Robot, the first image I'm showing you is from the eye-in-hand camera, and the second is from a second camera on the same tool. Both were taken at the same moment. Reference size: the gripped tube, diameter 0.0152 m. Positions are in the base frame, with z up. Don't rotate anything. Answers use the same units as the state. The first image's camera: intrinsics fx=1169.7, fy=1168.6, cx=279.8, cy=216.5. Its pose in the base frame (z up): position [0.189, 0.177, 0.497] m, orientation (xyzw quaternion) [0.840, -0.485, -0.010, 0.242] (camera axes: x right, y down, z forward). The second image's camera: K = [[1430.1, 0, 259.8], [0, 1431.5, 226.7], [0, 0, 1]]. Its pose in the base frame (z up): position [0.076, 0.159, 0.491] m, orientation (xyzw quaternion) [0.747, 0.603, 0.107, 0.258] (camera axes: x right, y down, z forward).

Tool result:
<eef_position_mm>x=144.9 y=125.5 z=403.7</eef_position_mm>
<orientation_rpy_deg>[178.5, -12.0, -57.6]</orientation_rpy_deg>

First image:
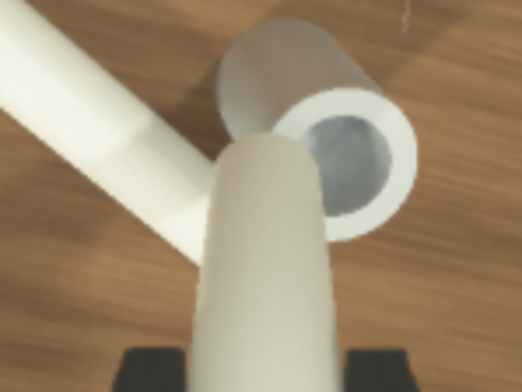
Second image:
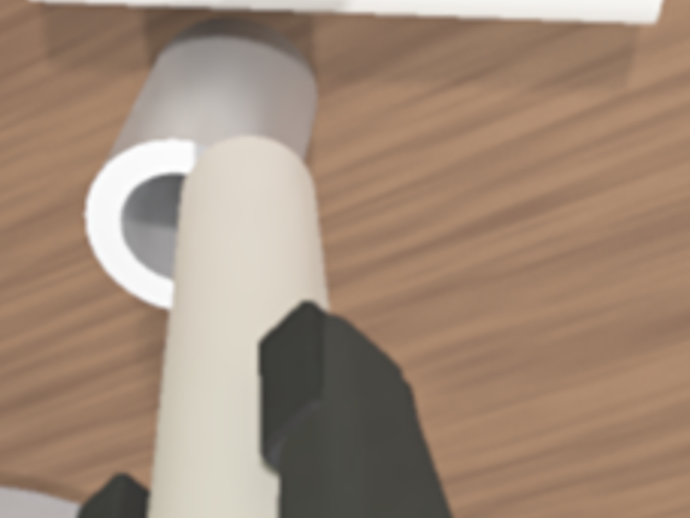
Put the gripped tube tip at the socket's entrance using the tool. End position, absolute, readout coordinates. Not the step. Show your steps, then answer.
Now at x=144.9 y=125.5 z=403.7
Move by x=5.8 y=-10.8 z=-5.8
x: 144.9 + 5.8 = 150.7
y: 125.5 - 10.8 = 114.7
z: 403.7 - 5.8 = 397.9
Final answer: x=150.7 y=114.7 z=397.9
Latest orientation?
[178.5, -12.0, -57.6]
